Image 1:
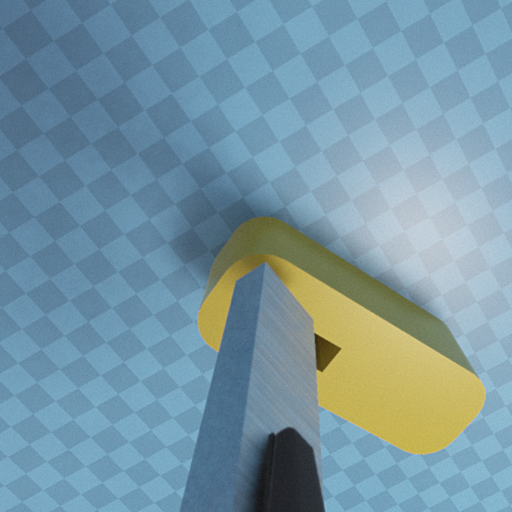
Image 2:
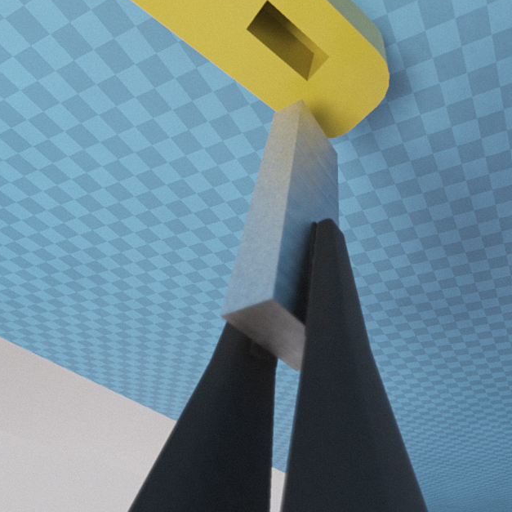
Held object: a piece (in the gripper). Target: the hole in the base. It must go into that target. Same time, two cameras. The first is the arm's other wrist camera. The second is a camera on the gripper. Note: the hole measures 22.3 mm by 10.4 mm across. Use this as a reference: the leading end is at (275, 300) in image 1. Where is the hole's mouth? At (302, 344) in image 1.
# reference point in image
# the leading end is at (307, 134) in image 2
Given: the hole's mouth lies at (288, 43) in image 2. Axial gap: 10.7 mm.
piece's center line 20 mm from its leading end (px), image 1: (270, 359)
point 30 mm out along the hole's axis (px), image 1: (310, 435)
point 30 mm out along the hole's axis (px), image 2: (269, 89)
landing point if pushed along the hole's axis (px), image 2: (310, 117)
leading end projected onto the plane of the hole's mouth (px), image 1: (275, 278)
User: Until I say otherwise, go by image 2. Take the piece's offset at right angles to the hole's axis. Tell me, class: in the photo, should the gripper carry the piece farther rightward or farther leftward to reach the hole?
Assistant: It should carry it farther leftward.
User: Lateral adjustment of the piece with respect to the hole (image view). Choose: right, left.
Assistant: Left
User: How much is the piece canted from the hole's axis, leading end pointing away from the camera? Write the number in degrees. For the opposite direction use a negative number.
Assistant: +2.3
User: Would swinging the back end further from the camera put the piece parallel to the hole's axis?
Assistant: yes
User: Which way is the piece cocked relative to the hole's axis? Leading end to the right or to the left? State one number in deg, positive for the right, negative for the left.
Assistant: -2.4
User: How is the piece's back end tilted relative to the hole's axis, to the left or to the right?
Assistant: right
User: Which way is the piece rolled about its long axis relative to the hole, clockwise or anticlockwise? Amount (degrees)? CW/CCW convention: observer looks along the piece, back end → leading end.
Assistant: 19.4° clockwise
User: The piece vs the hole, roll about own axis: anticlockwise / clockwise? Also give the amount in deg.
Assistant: 19.4° clockwise
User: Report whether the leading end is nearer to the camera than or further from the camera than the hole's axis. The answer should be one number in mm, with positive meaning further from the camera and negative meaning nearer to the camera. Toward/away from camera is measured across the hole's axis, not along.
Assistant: +21
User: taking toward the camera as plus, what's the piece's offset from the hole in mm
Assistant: -21 mm
